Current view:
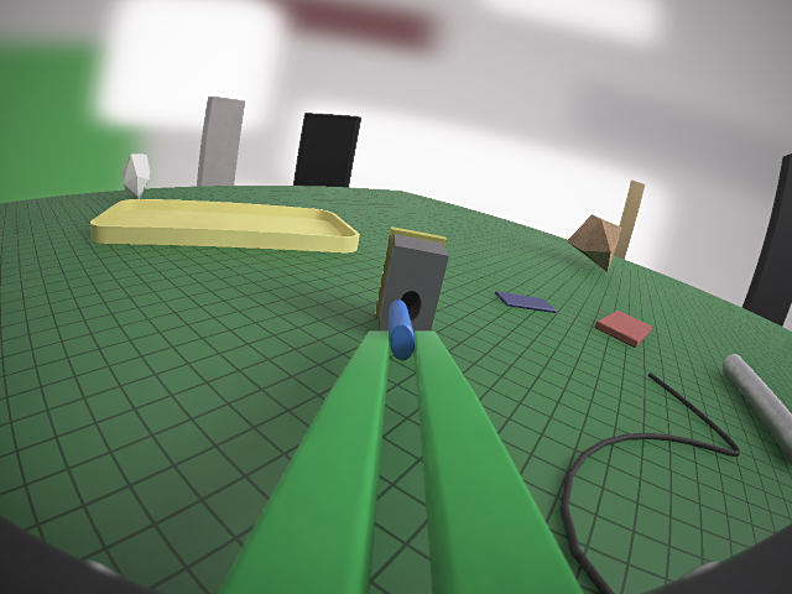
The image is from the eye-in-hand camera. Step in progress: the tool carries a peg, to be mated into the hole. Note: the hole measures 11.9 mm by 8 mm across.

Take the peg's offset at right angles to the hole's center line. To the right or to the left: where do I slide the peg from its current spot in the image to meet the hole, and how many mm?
To the right, 4.2 mm
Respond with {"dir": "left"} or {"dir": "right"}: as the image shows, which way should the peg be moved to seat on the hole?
{"dir": "right"}
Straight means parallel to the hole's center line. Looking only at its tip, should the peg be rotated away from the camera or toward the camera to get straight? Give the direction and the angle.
Toward the camera, 8°
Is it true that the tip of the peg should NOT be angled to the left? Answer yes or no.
yes
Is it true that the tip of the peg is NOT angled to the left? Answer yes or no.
no
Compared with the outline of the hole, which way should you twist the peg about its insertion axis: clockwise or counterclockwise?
Twist it clockwise.
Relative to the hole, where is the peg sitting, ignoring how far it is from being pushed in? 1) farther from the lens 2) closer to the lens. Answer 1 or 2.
2
